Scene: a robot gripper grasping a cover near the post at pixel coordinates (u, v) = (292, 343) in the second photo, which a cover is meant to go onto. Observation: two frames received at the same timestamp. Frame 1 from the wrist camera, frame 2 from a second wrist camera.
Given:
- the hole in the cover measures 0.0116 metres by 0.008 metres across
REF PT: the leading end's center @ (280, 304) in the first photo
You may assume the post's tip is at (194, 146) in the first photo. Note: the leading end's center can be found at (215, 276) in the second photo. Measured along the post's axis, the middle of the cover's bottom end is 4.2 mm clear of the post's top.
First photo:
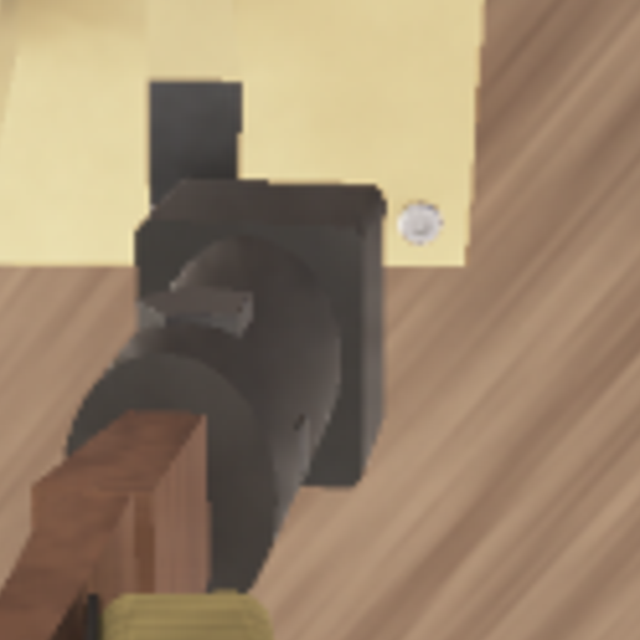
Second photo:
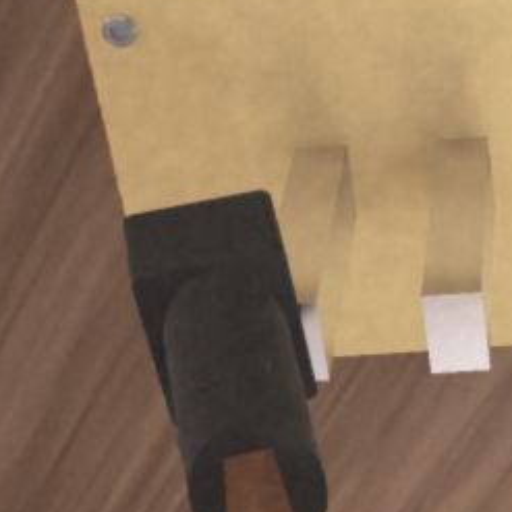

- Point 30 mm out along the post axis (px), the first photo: (201, 283)
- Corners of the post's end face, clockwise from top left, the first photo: (147, 79), (241, 80), (240, 212), (148, 211)
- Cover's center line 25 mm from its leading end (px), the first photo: (224, 399)
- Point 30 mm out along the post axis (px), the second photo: (266, 470)
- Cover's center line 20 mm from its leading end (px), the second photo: (233, 367)
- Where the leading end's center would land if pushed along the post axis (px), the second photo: (219, 260)
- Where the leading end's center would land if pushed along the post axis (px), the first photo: (278, 286)
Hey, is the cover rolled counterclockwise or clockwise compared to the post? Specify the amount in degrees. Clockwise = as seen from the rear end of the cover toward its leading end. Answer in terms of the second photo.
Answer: 2 deg counterclockwise
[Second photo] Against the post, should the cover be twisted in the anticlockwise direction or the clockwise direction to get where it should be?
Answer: clockwise
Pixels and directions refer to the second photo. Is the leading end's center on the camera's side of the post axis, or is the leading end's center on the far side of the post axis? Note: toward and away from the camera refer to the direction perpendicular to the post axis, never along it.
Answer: Camera's side
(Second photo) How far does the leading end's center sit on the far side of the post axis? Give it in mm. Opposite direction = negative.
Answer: -9
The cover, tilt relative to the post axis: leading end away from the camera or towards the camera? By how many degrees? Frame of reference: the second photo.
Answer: 1 deg towards
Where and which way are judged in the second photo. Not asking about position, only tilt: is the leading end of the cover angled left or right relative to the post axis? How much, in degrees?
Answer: 14 deg left
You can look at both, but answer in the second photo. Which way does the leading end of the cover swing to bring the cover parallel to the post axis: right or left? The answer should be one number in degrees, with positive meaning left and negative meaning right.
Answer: -14
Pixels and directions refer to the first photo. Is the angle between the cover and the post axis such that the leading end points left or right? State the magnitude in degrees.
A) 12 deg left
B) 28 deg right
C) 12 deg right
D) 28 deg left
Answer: C
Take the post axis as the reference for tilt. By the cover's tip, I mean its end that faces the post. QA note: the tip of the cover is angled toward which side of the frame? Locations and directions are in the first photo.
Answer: Right
